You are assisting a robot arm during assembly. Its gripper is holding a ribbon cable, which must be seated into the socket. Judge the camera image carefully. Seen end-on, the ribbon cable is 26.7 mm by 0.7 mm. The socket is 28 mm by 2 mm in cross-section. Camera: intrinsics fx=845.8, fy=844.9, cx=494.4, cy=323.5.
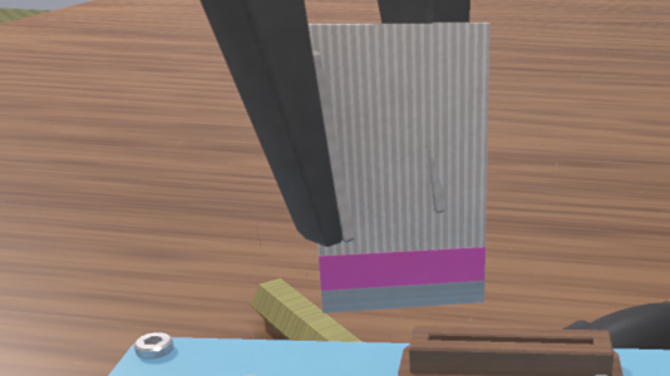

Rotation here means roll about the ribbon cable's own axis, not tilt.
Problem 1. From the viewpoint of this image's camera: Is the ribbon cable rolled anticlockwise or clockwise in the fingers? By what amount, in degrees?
Clockwise, 27°
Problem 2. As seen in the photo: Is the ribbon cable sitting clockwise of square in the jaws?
Yes
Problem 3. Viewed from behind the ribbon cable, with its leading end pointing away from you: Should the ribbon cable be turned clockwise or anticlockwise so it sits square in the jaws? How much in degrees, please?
Anticlockwise, 27°
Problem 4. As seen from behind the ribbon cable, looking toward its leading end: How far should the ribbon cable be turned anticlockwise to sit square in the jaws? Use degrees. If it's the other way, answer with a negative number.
27
